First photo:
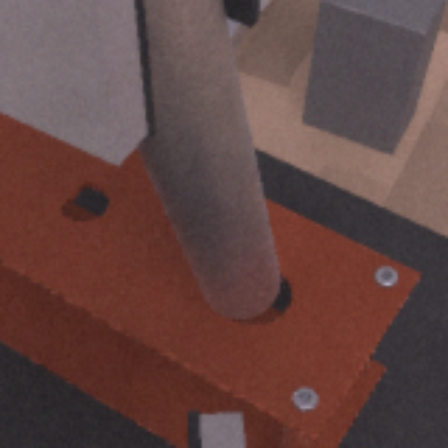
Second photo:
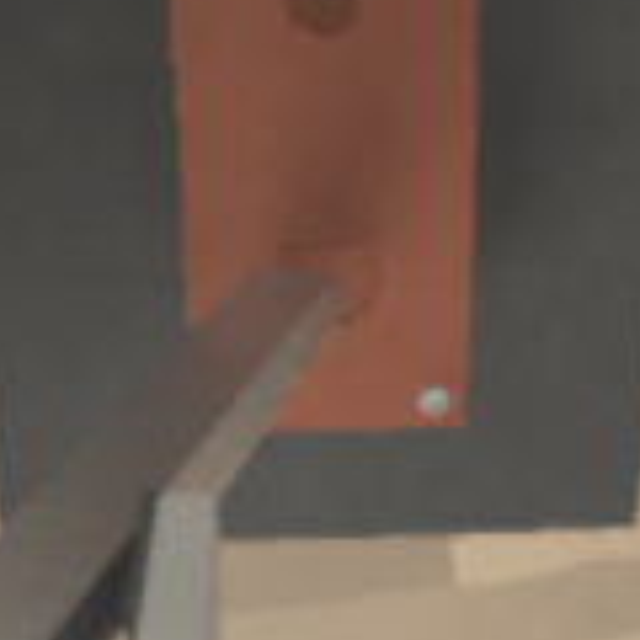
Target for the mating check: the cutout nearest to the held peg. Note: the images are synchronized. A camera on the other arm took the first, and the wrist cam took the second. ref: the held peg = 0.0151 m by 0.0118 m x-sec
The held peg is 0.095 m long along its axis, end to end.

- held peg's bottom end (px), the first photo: (240, 281)
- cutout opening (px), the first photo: (252, 290)
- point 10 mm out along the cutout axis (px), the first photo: (256, 260)
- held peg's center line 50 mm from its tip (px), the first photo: (198, 152)
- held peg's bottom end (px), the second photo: (295, 296)
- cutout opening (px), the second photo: (327, 276)
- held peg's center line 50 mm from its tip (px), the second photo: (171, 446)
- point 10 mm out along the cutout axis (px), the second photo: (331, 299)
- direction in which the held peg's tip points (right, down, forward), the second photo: [0.32, -0.39, 0.86]
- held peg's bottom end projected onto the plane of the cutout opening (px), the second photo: (294, 276)
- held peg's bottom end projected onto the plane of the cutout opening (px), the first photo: (238, 307)
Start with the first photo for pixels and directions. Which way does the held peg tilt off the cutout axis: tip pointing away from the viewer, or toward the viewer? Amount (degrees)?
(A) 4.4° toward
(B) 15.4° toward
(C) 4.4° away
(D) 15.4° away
D
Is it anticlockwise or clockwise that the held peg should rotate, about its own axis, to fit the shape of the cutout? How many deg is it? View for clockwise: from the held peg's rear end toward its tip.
0.0°
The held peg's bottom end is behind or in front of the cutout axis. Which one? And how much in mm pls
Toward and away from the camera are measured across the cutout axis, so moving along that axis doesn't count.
in front, 4.6 mm
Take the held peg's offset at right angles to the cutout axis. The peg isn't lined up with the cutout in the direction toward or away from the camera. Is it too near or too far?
Too near
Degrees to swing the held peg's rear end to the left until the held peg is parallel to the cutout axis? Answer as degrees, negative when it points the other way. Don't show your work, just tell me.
-8.3
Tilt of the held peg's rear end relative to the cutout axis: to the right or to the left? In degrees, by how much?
left, 8.3°
